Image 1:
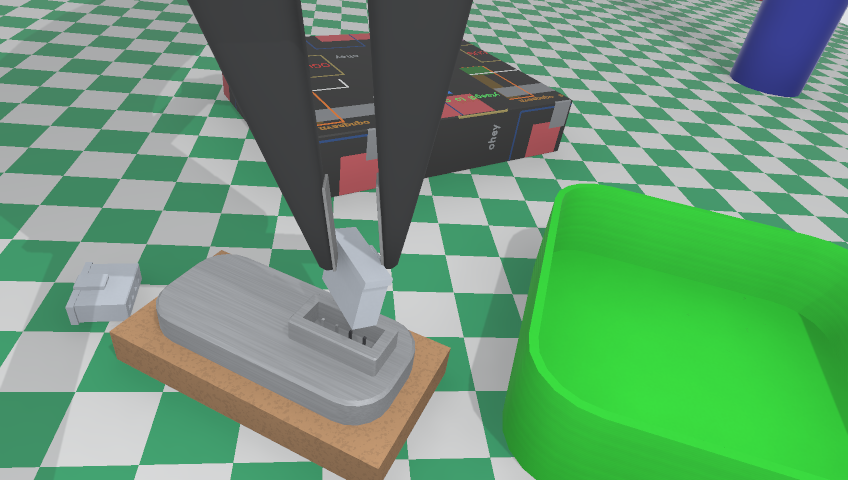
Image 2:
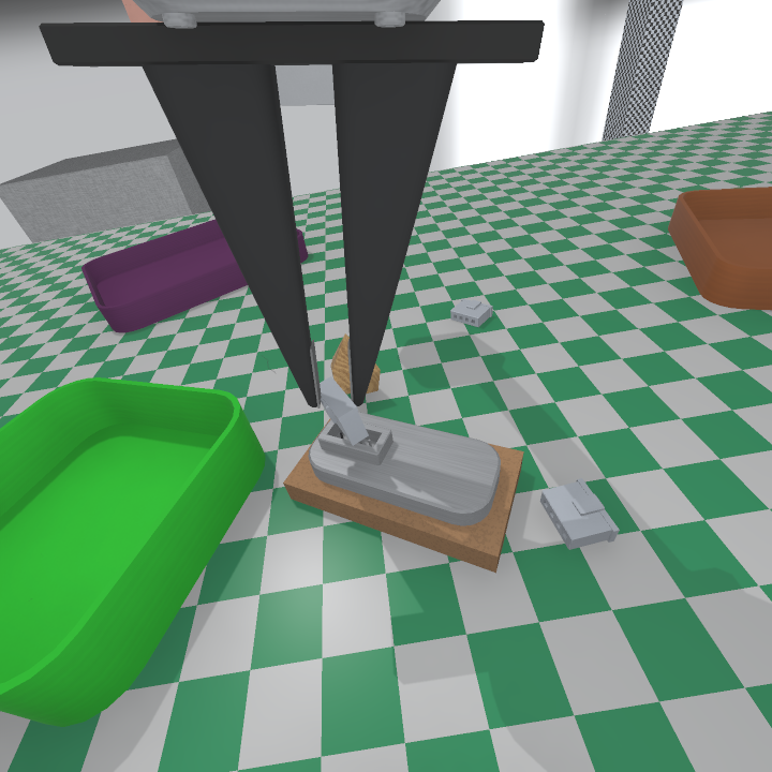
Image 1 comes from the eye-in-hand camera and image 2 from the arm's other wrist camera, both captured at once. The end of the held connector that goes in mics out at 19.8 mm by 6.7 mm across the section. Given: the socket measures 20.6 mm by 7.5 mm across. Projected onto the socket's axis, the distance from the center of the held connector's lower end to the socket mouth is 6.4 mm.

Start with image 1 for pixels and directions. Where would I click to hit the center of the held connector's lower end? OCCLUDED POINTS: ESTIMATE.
(348, 301)
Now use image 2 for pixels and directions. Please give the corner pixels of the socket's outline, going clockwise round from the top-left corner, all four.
(335, 421), (382, 432), (373, 447), (326, 434)
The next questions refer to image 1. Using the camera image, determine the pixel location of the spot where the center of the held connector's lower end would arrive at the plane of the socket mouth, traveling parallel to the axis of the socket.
(347, 319)
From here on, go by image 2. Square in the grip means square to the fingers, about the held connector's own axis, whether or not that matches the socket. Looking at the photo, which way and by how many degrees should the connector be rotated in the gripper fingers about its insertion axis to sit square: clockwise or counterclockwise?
clockwise, 28°
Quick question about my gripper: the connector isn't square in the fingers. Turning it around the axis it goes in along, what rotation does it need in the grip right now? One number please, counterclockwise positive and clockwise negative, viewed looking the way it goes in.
-28°
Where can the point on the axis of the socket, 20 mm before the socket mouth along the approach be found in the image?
(343, 395)
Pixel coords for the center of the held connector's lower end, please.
(349, 425)
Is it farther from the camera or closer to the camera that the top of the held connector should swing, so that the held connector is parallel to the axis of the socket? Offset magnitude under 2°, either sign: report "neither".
neither
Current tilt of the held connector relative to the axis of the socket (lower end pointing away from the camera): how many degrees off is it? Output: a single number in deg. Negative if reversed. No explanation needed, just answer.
0
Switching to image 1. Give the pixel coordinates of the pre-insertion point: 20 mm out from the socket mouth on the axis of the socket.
(347, 264)
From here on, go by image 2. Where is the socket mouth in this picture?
(354, 433)
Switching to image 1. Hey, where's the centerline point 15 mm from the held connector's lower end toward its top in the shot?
(359, 255)
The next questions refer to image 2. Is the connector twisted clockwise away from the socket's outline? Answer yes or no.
Yes
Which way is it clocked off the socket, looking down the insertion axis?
Clockwise
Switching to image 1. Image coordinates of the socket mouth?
(343, 323)
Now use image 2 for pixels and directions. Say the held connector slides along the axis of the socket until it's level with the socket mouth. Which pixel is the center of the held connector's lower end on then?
(352, 437)
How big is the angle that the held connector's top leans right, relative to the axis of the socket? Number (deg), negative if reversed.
-8
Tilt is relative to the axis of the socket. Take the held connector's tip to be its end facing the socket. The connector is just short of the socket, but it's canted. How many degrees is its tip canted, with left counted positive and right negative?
-8°
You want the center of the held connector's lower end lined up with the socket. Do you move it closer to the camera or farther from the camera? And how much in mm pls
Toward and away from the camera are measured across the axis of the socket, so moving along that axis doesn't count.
farther, 1 mm
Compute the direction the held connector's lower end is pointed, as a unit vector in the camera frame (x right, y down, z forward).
[0.27, 0.70, 0.66]
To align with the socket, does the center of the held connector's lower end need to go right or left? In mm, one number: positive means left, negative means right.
-1
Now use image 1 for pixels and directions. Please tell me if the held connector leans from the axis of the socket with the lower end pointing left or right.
left
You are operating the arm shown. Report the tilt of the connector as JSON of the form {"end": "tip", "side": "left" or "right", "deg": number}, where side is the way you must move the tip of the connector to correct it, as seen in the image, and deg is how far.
{"end": "tip", "side": "right", "deg": 8}
